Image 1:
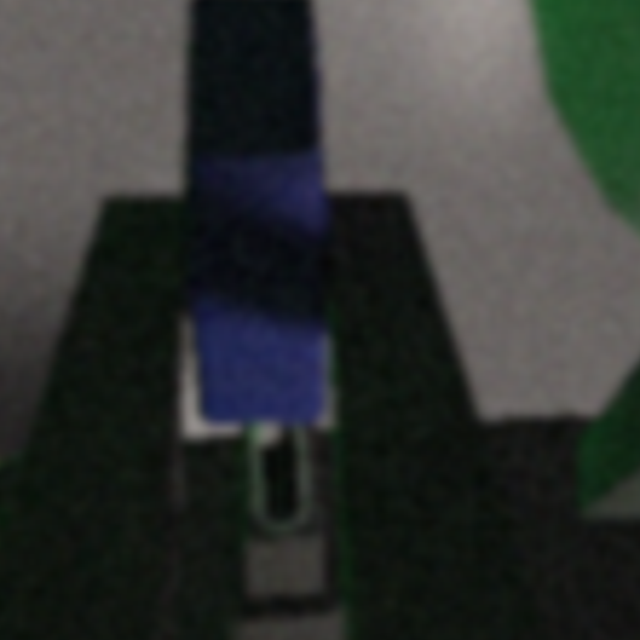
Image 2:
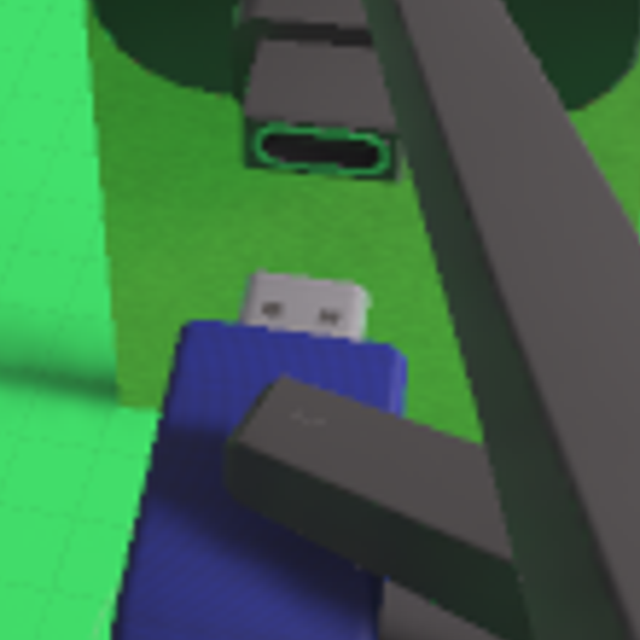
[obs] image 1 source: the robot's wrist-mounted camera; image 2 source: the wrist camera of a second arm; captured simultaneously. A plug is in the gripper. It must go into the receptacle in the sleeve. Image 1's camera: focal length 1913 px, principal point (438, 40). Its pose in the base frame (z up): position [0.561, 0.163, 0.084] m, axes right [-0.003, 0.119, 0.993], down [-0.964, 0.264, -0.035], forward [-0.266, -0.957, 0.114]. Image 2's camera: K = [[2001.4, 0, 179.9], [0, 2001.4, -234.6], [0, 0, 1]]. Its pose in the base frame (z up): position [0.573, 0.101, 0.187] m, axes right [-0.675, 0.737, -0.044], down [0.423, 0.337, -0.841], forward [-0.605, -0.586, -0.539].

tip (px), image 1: (262, 392)
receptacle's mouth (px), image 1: (280, 471)
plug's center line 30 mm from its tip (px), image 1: (252, 109)
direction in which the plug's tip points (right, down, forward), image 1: [-0.05, 0.68, 0.73]
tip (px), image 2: (307, 287)
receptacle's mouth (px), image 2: (321, 150)
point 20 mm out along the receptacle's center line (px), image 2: (281, 372)
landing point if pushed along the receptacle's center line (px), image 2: (328, 163)
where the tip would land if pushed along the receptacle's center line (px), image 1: (263, 478)
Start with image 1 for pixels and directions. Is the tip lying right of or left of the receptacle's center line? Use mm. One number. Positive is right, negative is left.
-1.2
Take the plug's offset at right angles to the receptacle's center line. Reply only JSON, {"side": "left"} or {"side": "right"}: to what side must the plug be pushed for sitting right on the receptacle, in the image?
{"side": "right"}
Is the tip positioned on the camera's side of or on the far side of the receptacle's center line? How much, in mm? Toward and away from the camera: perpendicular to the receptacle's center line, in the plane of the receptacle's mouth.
camera's side, 0.6 mm
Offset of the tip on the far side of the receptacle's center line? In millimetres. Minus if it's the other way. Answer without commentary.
-0.6
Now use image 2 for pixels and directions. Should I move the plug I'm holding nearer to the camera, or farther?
I should move it nearer.
